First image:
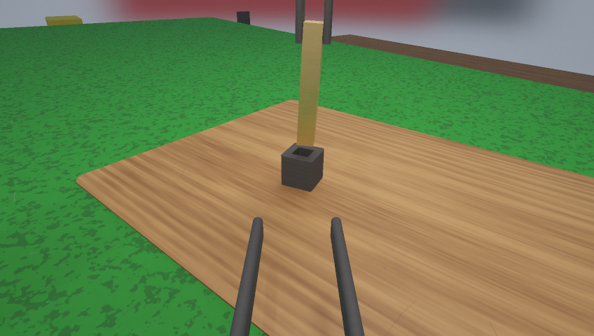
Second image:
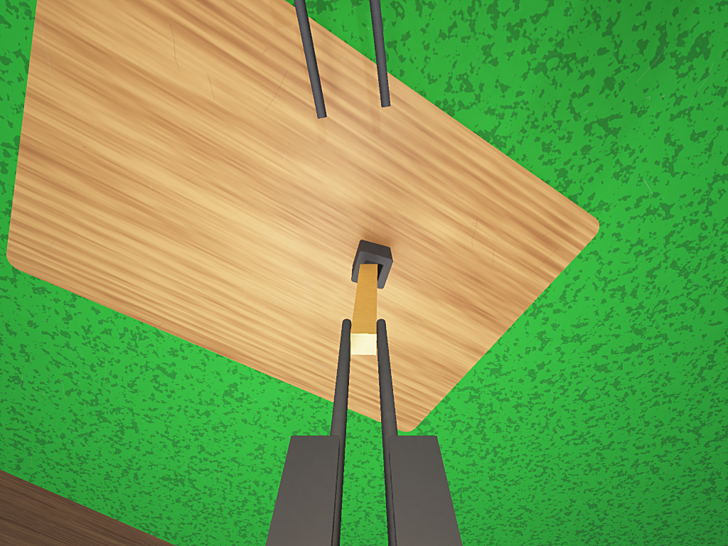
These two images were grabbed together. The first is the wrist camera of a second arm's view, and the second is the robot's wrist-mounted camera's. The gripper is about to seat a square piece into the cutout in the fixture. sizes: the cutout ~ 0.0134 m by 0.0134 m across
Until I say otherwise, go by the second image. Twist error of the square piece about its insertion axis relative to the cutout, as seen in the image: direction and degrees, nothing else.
counterclockwise 16°

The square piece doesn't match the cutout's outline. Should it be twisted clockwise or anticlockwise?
clockwise

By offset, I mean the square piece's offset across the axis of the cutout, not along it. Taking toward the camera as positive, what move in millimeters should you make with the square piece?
-4 mm

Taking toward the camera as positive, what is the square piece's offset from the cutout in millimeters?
4 mm

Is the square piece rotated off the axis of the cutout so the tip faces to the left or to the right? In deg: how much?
Right, 3°

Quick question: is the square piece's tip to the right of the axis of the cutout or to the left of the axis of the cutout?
Left
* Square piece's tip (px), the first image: (305, 142)
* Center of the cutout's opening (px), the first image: (302, 151)
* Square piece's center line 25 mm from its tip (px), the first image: (308, 110)
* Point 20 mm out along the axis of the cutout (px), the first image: (303, 127)
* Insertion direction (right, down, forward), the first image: [-0.01, 0.88, 0.48]
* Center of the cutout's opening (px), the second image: (371, 270)
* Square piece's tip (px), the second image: (368, 272)
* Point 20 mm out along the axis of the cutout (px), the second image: (372, 283)
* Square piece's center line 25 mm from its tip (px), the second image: (367, 288)
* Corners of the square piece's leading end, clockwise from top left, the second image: (360, 263), (377, 264), (377, 279), (360, 279)
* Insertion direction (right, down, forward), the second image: [0.00, -0.42, 0.91]
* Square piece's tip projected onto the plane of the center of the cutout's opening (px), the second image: (368, 266)
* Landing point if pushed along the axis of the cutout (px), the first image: (305, 153)

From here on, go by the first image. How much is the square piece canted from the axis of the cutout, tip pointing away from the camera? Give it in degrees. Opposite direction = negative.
0

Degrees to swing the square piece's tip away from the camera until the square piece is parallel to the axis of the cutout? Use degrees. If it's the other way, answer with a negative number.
0

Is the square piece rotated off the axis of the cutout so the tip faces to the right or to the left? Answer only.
Left

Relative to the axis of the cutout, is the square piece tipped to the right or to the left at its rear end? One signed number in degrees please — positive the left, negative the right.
-3
